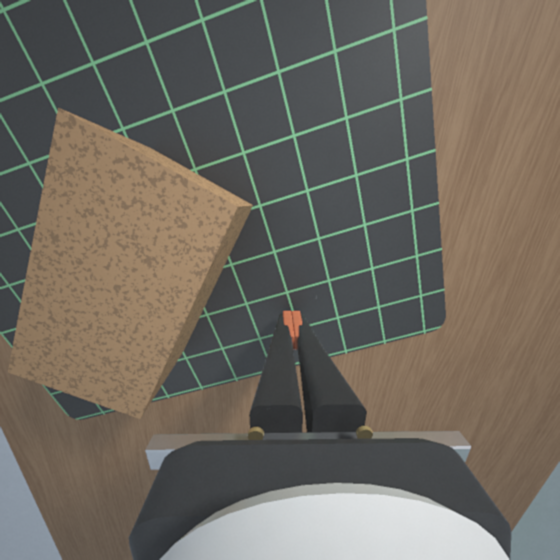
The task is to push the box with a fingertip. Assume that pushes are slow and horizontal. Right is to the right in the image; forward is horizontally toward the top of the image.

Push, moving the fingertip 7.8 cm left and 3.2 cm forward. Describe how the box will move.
It slides along with almost no turn.

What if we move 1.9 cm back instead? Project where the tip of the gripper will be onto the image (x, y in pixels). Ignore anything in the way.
[290, 338]

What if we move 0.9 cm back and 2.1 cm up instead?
[292, 344]

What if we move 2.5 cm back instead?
[290, 345]
